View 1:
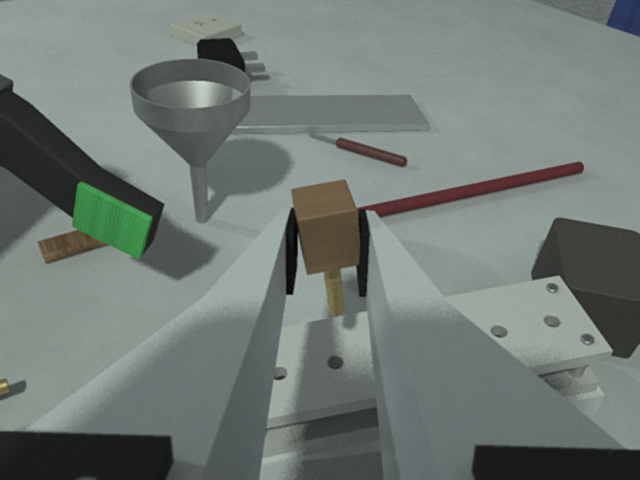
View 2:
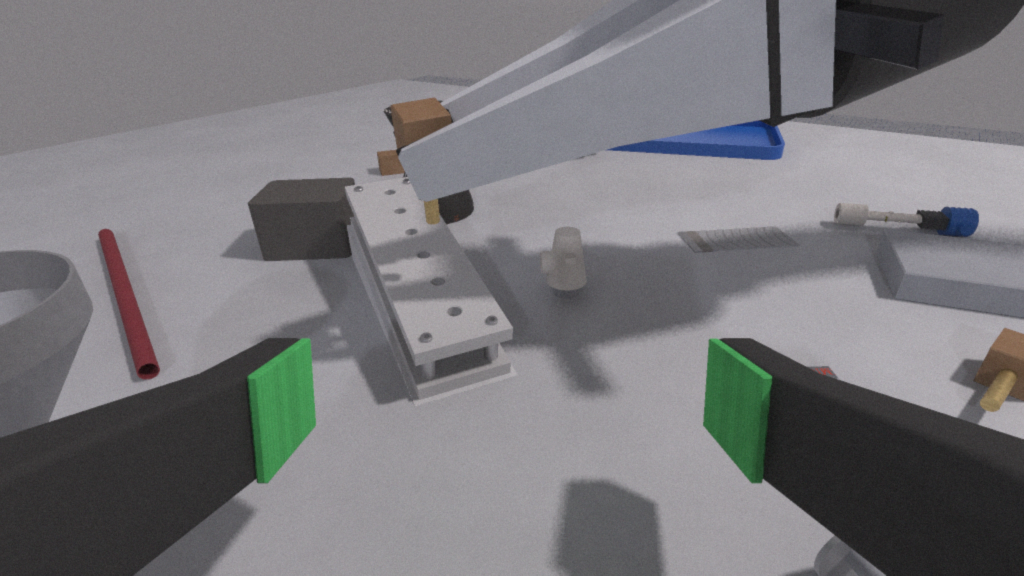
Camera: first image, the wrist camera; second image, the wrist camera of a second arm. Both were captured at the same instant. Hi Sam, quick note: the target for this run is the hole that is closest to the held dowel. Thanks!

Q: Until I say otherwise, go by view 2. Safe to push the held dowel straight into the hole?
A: No. Tilt the held dowel's tail end 3° right, pivoting on its tip. Move the held dowel 0.5 mm right and 2.1 mm to the near side. Then slide it straight in.
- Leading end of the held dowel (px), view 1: (337, 309)
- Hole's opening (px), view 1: (335, 361)
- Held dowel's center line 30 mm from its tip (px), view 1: (326, 229)
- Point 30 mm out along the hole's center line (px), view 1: (328, 299)
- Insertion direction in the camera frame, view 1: [0.08, 0.75, 0.66]
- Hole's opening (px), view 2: (437, 280)
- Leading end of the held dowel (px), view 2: (433, 220)
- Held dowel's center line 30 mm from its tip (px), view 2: (423, 139)
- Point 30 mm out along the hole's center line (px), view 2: (434, 210)
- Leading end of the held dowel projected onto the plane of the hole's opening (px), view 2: (436, 277)
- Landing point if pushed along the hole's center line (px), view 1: (341, 360)
